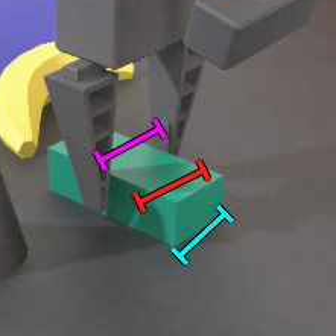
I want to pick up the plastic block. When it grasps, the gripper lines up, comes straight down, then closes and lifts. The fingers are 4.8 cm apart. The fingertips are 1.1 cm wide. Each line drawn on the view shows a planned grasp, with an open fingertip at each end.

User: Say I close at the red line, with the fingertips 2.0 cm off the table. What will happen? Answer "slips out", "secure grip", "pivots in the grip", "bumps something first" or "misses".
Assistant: secure grip
